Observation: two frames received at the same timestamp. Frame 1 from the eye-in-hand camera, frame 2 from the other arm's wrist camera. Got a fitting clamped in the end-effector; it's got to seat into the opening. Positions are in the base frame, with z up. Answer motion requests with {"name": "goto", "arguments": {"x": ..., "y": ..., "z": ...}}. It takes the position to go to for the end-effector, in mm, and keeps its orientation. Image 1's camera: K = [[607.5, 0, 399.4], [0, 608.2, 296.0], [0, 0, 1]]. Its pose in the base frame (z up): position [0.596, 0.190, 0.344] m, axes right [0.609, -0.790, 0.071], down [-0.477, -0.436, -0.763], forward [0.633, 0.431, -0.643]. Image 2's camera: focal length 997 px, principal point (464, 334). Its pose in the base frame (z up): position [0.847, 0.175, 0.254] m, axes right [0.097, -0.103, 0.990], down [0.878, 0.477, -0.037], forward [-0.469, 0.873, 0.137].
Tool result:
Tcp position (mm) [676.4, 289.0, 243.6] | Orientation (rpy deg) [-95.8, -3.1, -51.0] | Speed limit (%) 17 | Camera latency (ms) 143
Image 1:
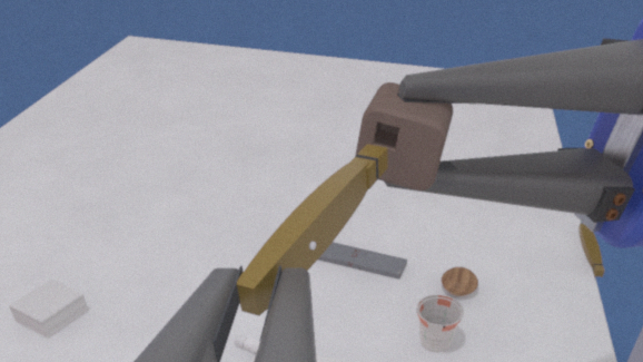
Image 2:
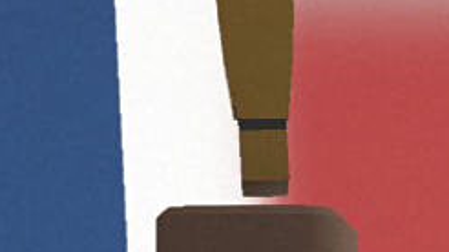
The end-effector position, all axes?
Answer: [676.4, 289.0, 243.6]

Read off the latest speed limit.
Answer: 17%
